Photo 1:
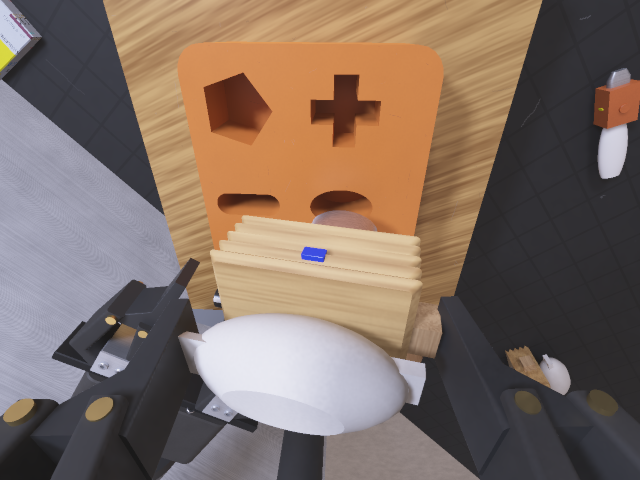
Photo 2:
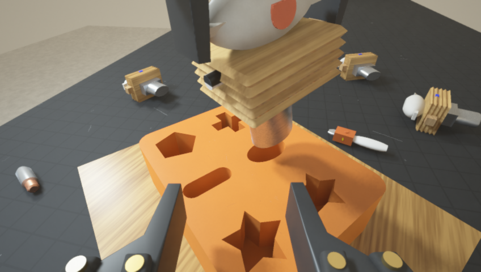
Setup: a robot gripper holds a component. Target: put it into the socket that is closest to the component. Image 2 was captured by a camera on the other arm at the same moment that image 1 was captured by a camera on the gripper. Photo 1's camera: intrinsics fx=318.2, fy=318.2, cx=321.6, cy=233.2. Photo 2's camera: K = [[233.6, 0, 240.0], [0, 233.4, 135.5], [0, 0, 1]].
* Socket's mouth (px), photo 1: (341, 207)
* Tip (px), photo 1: (344, 227)
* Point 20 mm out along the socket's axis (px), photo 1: (340, 228)
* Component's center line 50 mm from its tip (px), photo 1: (318, 303)
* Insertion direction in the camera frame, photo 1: [0.06, -0.53, 0.85]
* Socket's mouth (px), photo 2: (266, 150)
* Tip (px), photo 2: (272, 134)
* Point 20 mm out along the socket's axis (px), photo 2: (268, 126)
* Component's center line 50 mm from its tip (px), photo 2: (266, 62)
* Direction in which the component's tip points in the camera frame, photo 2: [0.16, 0.71, 0.68]
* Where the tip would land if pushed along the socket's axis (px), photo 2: (271, 151)
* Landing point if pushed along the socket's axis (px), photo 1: (344, 212)
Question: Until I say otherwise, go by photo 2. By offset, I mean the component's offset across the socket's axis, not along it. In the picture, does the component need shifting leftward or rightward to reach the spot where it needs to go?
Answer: It needs shifting leftward.
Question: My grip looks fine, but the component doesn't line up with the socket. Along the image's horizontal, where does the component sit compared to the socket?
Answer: To the right of it.
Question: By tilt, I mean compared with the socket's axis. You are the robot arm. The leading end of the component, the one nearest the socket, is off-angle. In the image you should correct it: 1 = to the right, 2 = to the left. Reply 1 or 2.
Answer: 2
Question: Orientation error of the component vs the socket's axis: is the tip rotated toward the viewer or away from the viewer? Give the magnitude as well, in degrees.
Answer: Away, 7°
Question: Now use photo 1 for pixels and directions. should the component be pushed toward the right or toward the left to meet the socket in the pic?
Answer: toward the left
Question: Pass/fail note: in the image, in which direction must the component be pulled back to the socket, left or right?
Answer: Left
